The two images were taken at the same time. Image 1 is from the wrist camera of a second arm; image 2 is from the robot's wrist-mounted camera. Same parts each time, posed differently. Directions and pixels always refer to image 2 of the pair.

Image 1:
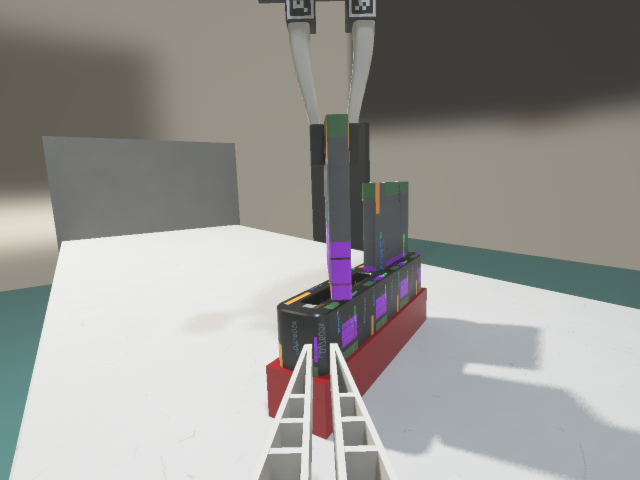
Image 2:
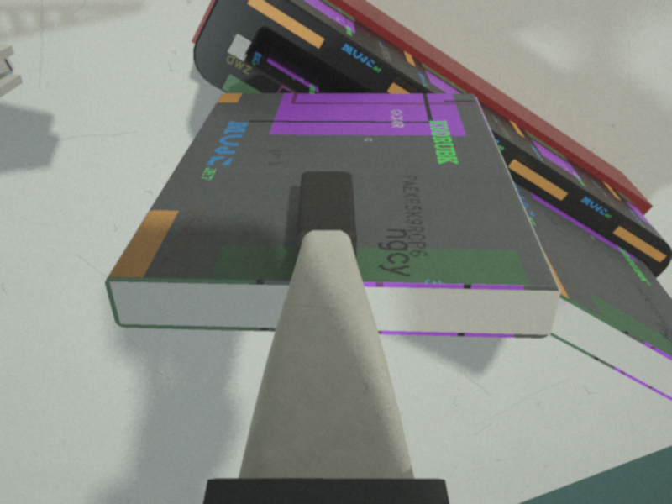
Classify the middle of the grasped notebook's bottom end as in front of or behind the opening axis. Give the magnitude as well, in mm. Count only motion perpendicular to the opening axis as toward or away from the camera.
in front, 2.9 mm
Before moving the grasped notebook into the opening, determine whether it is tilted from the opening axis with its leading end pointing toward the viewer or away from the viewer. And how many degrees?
away, 1°
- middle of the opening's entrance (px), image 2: (361, 109)
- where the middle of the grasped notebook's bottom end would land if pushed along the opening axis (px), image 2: (345, 103)
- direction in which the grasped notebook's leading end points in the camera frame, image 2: [0.06, -0.54, 0.84]

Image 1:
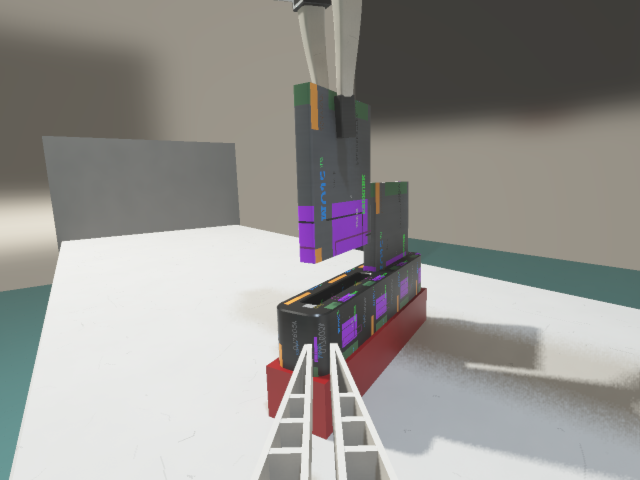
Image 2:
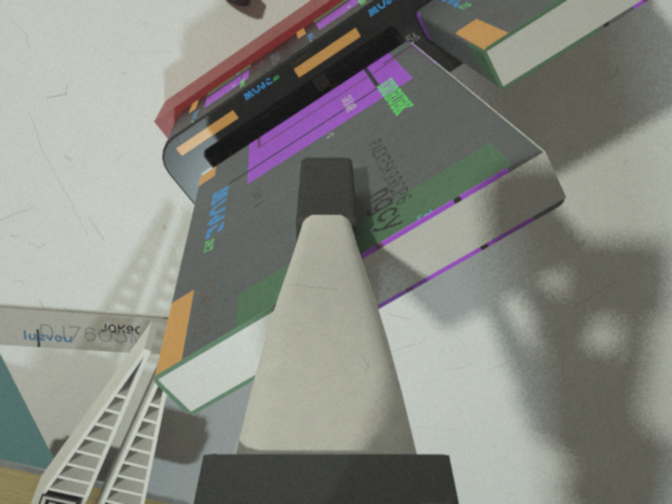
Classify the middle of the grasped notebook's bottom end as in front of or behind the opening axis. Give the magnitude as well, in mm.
0.0 mm
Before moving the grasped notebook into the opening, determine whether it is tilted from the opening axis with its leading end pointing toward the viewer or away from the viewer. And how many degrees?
0°
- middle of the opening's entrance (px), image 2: (305, 106)
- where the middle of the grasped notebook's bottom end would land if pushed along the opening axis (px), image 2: (305, 106)
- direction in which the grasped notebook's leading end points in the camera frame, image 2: [-0.09, -0.47, 0.88]
